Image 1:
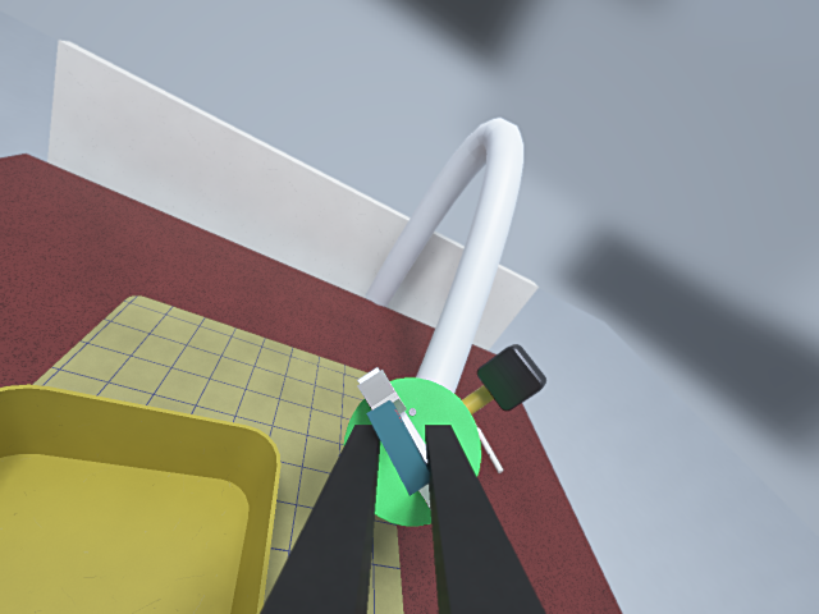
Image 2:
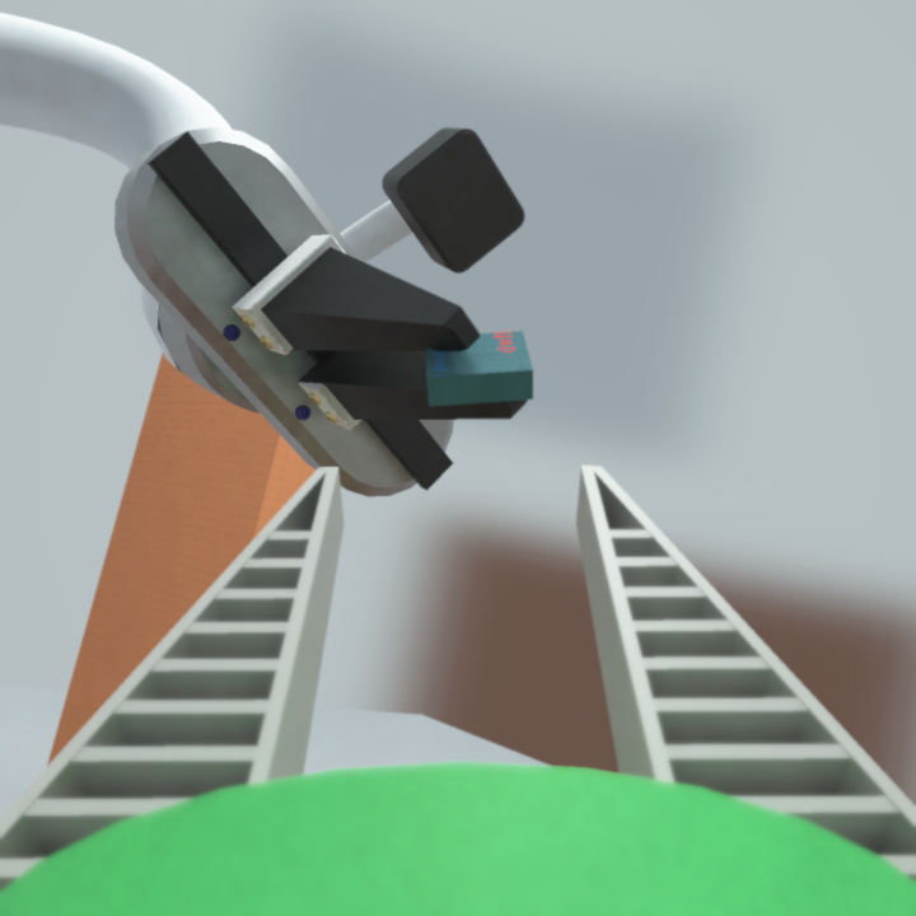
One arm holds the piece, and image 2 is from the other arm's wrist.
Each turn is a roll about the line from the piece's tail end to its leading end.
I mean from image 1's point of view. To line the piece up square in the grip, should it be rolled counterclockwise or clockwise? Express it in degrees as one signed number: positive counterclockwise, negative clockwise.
-30
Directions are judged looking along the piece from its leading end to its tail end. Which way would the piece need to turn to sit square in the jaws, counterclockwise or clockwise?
counterclockwise
